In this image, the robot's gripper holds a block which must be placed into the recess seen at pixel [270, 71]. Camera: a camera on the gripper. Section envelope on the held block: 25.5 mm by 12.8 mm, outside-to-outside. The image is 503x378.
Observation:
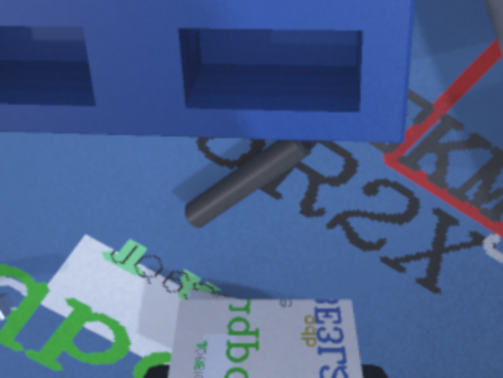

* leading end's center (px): [265, 326]
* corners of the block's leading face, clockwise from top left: [183, 299], [346, 299], [342, 351], [188, 351]
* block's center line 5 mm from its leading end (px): [265, 356]
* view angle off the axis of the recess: 30.4°
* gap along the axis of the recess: 12.5 mm
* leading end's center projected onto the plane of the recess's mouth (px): [271, 262]
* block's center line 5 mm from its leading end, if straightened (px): [262, 356]
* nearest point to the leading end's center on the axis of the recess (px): [262, 120]
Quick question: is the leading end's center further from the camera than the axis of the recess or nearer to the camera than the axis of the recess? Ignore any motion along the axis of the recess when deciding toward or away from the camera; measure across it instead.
further
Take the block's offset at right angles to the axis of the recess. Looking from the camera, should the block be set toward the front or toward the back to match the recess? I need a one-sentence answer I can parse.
It should be set toward the front.
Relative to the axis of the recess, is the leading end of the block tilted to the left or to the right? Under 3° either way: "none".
left
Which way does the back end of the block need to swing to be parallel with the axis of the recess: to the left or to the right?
left
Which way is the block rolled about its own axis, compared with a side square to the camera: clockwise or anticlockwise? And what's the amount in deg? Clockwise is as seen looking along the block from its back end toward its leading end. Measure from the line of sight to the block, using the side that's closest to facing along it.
0.0°
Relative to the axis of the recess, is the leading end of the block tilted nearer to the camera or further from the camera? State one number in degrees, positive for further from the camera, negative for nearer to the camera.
-0.4
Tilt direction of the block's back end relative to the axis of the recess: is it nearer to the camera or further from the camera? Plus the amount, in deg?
0.4° further
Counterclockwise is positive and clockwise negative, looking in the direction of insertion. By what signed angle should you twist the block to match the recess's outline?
+1.7°
